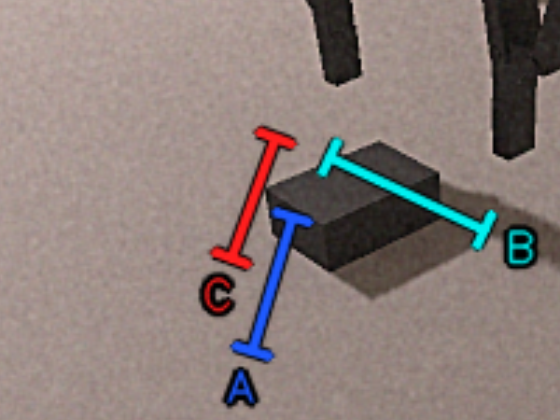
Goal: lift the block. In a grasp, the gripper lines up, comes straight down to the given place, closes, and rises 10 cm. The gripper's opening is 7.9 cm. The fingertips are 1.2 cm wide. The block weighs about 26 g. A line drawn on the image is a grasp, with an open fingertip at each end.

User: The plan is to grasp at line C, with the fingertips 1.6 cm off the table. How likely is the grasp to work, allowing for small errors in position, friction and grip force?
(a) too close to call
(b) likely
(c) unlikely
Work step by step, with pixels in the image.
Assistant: Open fingertips: (275, 138) and (231, 258)
Way in: clear.
The fingers overlap it by 0.2 cm from their tips.
They meet a corner or a slope.
That's too steep for friction to hold.
Answer: c
